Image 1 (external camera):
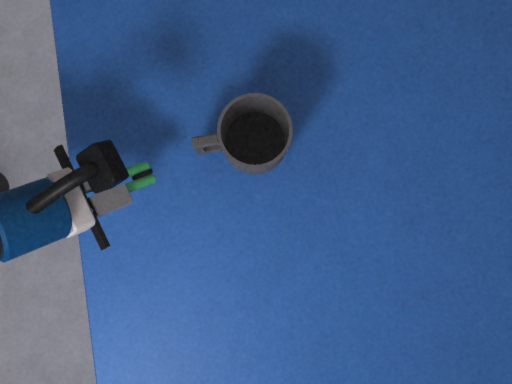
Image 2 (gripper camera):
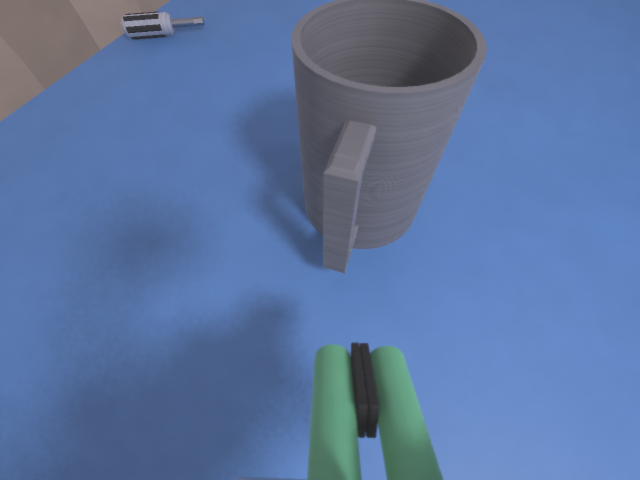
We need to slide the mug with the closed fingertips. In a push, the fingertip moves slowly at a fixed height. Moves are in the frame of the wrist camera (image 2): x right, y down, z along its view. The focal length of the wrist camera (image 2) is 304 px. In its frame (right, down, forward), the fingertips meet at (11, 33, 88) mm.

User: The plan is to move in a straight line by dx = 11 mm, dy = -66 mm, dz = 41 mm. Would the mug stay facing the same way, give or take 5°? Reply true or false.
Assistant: true

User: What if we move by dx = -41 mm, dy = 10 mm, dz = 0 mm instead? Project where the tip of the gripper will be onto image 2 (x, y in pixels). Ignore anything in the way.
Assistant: (215, 391)

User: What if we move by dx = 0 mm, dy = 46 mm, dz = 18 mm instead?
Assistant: (351, 467)

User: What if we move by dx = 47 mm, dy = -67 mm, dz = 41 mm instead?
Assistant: (456, 159)

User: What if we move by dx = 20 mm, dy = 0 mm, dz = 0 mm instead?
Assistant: (426, 356)

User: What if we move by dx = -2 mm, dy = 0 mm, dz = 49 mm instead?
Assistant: (340, 314)

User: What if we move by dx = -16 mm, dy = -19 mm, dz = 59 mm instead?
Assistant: (309, 270)
